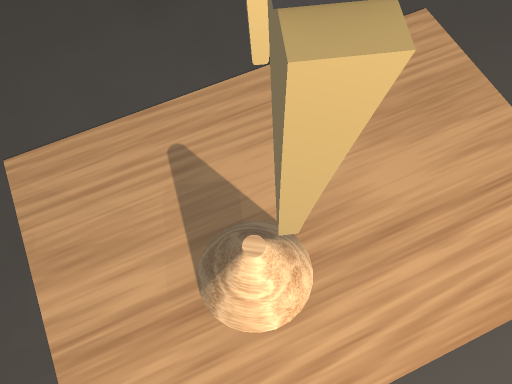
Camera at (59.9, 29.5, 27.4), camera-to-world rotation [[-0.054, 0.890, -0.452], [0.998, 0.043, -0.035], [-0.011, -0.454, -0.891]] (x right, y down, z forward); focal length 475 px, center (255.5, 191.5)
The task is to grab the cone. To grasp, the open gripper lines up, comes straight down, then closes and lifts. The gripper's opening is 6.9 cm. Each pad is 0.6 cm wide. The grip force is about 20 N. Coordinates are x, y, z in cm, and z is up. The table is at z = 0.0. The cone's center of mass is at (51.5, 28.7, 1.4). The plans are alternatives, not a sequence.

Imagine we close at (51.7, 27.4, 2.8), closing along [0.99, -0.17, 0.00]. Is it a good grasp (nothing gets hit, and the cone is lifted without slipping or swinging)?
No.

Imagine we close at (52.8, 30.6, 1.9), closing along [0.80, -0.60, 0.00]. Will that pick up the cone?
No
